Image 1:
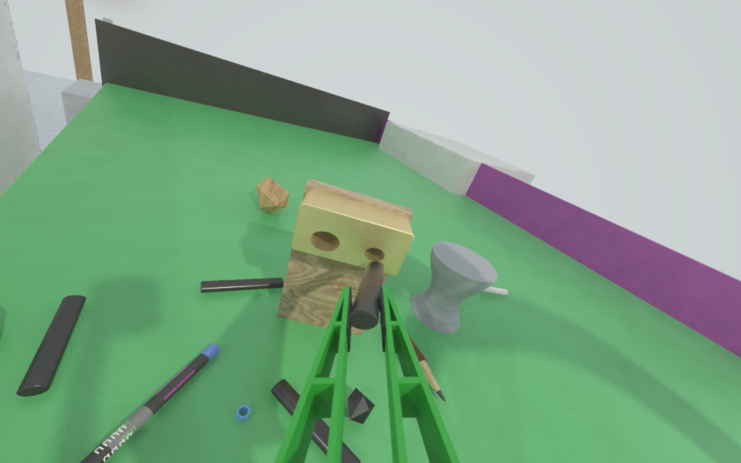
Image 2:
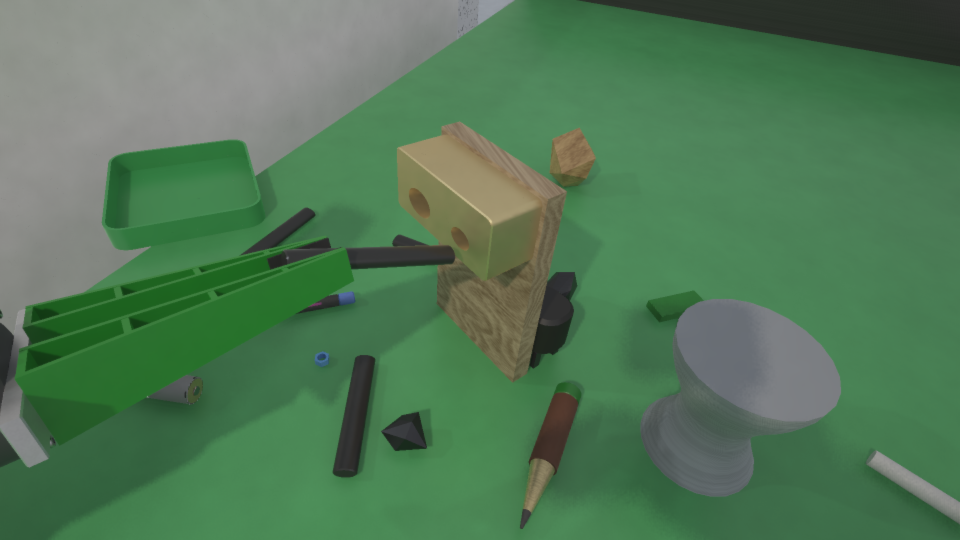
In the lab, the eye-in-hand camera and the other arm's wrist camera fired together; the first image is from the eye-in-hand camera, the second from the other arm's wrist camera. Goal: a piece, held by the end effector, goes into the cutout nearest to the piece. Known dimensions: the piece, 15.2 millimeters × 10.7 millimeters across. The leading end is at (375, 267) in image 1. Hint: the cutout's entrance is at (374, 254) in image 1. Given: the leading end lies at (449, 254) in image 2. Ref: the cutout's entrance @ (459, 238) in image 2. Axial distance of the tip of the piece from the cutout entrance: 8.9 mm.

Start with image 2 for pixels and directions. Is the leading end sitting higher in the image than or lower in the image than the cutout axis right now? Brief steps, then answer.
Leading end at (449, 254), cutout at (459, 238)
Gap along the axis ≈ 8.9 mm
Pushed straight in, it lands at (462, 249)
Its miss has a component of 10.6 px down in the image
Scale that way ≈ 1.74 px/mm
Offset = 10.6 / 1.74 = 6.1 mm
Answer: lower
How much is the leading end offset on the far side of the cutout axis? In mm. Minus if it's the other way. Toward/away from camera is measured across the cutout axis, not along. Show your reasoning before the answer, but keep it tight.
Image 2: leading end at (449, 254), cutout at (459, 238)
Image 1: leading end at (375, 267), cutout at (374, 254)
Let g be the gap along the axis, d the offset away from image 2's camera, and s the offset downward in image 2
s ≈ 6.1 mm
In image 2 it looks 8.9 mm out along the axis: 0.87 g + 0.49 d - 0.01 s = 8.9
In image 1 it looks 0.2 mm across the axis (right is positive): -0.91 d + 0.41 s = 0.2
Solving: g = 8.9 mm, d = 2.5 mm
Answer: 2.5
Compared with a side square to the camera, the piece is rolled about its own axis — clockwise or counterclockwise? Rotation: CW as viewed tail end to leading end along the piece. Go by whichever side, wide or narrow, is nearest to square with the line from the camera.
clockwise
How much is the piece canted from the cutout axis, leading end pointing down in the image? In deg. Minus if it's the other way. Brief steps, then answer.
Leading end at (449, 254)
50 mm back along its center line: (364, 257)
If it were straight, that would be at (370, 287)
The difference has a component of 29.8 px up in the image
At about 1.94 px/mm, that's 29.8 / 1.94 = 15.4 mm
Its tail end leans asin(15.4 / 50) = 18° that way, so its leading end points down in the image
Answer: 18
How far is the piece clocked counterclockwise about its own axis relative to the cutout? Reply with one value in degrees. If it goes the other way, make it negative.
18
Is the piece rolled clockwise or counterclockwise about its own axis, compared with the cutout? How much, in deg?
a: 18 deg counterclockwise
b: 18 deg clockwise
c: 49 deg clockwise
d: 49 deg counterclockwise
a
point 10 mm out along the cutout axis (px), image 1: (375, 261)
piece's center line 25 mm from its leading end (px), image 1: (373, 277)
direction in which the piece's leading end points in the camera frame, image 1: [0.10, -0.18, 0.98]
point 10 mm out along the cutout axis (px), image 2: (445, 244)
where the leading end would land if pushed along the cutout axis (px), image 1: (375, 261)
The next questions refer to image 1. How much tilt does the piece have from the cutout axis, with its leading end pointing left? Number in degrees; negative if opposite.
-5
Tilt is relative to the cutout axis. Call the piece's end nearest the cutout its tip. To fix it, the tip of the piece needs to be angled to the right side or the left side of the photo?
It needs to be angled to the left side.
